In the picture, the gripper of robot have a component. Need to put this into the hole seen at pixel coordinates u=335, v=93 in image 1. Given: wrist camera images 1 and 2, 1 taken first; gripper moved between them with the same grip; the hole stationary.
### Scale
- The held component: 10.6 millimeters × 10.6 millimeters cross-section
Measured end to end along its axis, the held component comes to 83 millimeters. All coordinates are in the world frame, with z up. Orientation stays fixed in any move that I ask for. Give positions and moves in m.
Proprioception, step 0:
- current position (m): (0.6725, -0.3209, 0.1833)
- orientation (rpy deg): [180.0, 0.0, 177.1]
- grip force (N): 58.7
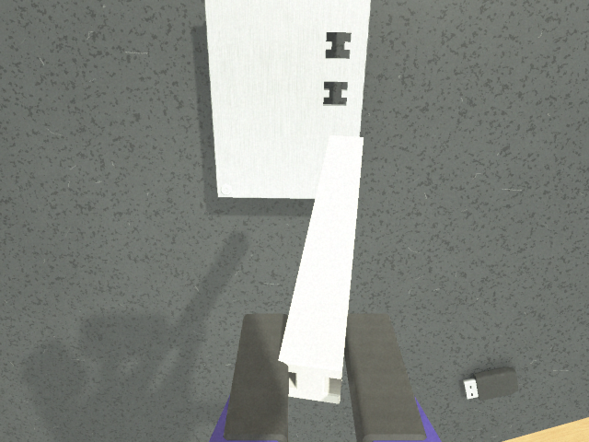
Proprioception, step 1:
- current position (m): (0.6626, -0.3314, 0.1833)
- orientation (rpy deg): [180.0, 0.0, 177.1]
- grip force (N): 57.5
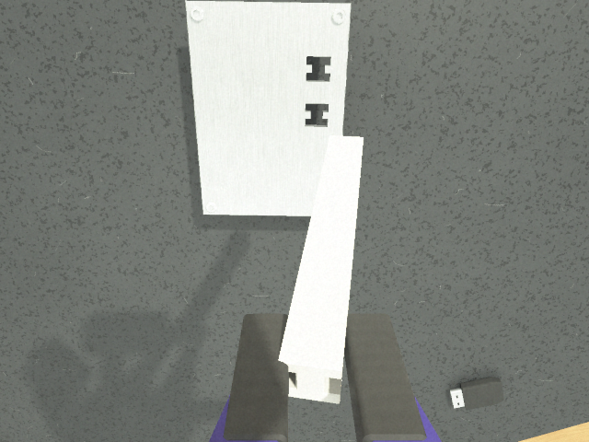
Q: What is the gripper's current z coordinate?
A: 0.1833
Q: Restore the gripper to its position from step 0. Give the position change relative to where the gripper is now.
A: (0.0099, 0.0105, 0.0000)
